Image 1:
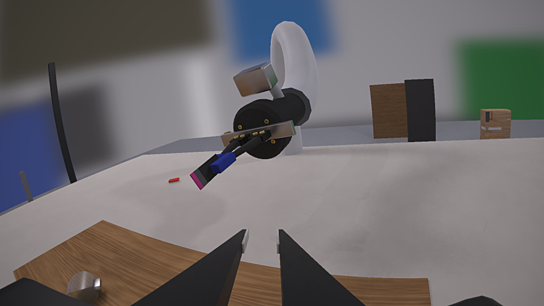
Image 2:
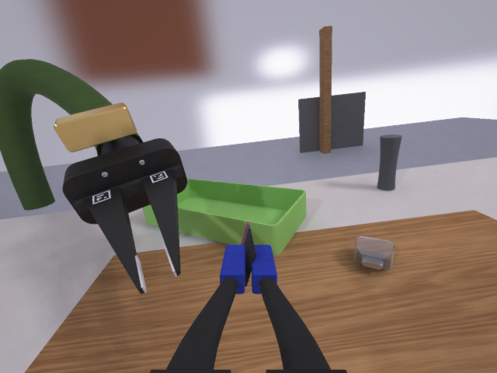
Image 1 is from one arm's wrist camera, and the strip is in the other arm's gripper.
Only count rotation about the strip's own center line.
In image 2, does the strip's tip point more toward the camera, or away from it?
Away

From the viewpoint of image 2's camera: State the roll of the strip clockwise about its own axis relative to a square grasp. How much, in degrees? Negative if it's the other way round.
16
